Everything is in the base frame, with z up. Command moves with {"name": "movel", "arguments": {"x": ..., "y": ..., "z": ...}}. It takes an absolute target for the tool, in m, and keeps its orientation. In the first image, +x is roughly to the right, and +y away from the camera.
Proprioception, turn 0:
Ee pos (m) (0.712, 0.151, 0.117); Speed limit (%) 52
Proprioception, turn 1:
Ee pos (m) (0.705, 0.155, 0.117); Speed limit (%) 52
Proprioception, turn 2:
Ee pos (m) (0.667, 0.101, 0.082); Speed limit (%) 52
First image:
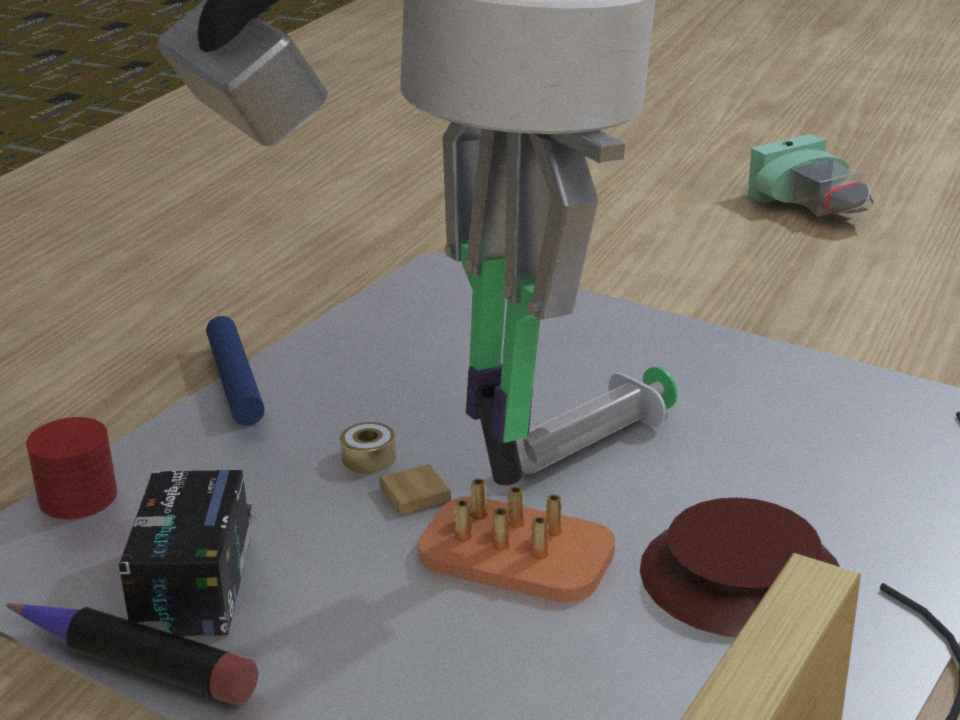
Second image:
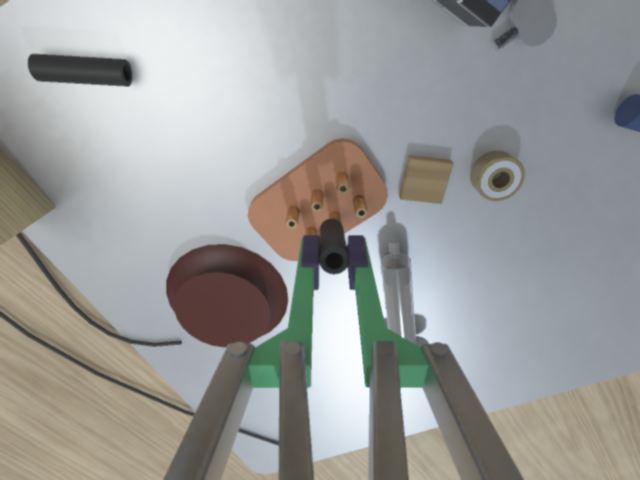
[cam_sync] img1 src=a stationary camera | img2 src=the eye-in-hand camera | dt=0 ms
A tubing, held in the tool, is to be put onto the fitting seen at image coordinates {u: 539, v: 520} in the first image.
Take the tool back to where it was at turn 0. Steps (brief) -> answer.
Now at (0.667, 0.101, 0.082)
Move by (0.045, 0.050, 0.035)
x: 0.667 + 0.045 = 0.712
y: 0.101 + 0.050 = 0.151
z: 0.082 + 0.035 = 0.117
So: {"name": "movel", "arguments": {"x": 0.712, "y": 0.151, "z": 0.117}}
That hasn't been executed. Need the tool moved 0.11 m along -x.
{"name": "movel", "arguments": {"x": 0.557, "y": 0.101, "z": 0.082}}
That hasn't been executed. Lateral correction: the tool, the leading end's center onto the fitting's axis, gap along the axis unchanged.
{"name": "movel", "arguments": {"x": 0.680, "y": 0.086, "z": 0.082}}
